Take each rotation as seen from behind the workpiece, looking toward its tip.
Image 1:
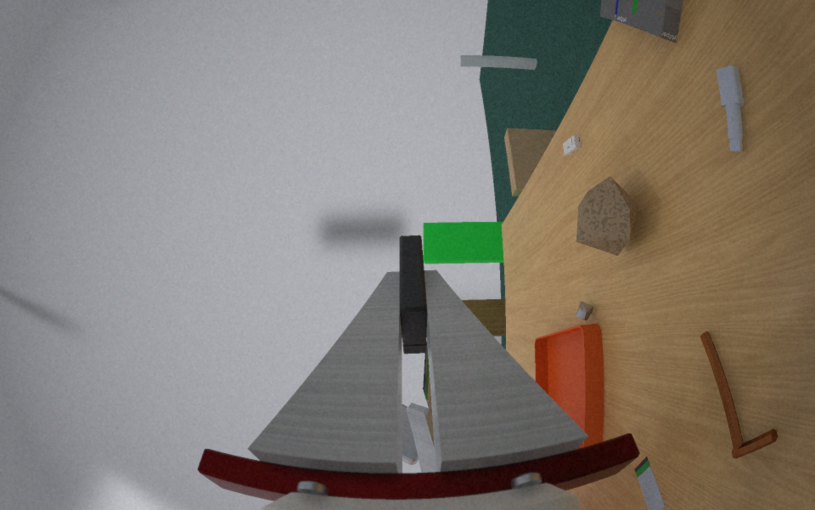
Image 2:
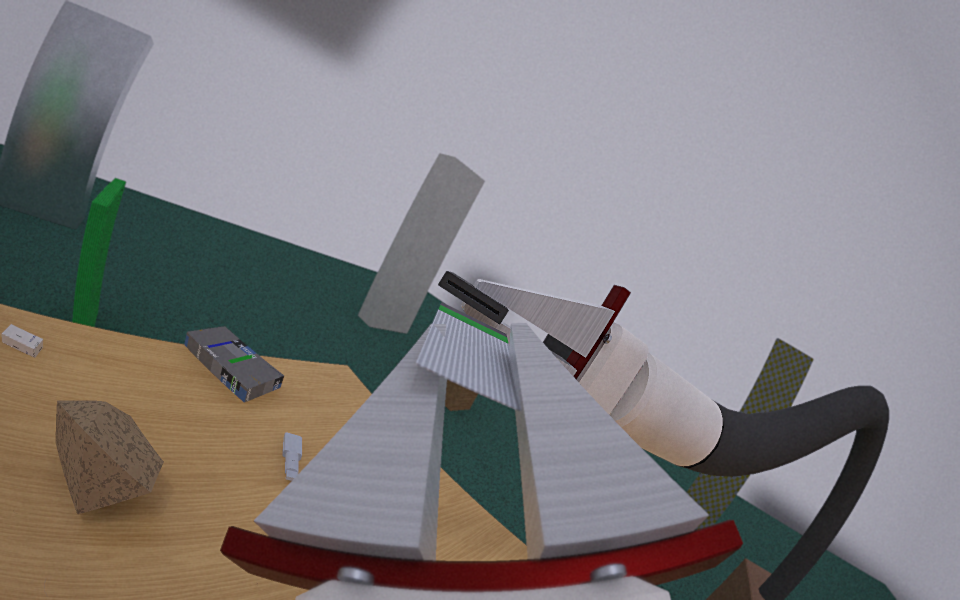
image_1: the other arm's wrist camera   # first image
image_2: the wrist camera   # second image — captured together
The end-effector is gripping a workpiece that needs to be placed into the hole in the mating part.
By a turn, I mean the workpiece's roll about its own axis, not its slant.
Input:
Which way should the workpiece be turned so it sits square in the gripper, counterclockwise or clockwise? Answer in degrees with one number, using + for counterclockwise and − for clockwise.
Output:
28

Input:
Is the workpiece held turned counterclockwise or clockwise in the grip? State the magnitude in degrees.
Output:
clockwise, 28°
